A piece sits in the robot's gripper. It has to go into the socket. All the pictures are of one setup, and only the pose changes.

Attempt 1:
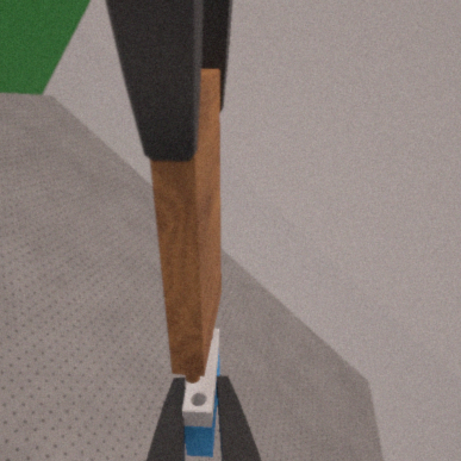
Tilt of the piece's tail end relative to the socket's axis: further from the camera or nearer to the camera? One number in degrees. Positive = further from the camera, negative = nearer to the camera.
3.7
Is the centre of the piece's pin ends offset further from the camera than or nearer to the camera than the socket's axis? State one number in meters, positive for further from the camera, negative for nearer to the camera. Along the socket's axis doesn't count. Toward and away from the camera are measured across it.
-0.0026
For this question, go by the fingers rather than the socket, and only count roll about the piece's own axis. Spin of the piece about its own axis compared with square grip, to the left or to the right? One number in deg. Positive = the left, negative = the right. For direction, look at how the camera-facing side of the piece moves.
0.0
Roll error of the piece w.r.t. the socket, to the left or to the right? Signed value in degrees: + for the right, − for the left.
-3.4
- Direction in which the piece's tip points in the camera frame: [0.02, 0.84, 0.54]

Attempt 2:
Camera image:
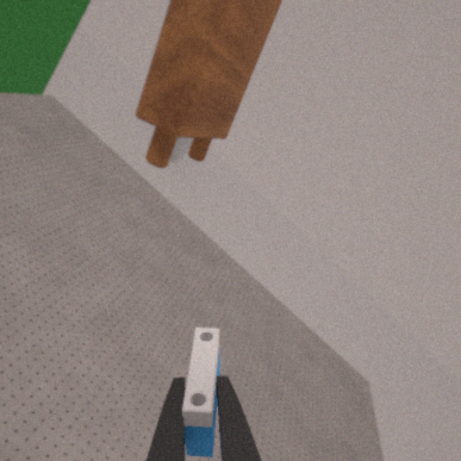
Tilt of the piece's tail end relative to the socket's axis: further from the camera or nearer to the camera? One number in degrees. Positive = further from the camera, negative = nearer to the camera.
10.3
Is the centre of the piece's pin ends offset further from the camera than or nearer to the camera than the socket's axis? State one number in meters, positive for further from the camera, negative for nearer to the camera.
-0.0046
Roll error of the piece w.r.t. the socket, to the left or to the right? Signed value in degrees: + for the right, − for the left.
-12.4
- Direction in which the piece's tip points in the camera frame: [-0.38, 0.84, 0.38]

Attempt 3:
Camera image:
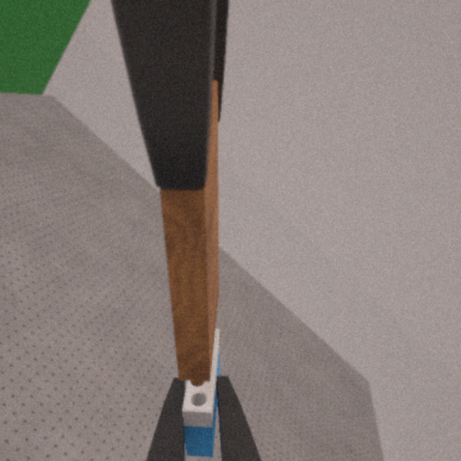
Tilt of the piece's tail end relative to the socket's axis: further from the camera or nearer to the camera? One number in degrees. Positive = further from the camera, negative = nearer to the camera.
0.1
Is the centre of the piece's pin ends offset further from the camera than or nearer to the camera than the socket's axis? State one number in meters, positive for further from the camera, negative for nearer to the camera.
-0.0001
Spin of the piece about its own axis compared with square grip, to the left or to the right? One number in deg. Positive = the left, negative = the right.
0.0
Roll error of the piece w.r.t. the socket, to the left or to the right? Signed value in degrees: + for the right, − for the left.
0.0
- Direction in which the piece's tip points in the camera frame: [0.01, 0.80, 0.60]
